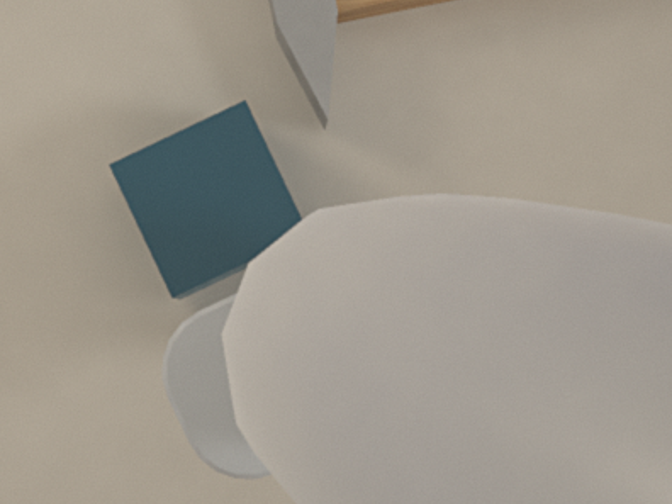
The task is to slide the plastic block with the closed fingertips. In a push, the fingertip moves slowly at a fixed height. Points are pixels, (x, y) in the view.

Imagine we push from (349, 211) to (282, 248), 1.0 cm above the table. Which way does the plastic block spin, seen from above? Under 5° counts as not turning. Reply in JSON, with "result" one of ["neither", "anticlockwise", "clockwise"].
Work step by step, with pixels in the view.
In the view, it goes mostly left.
The center of mass is at (211, 204).
The push's line passes below the center of mass.
Pushing left, below the center of mass, turns it clockwise.
Answer: {"result": "clockwise"}
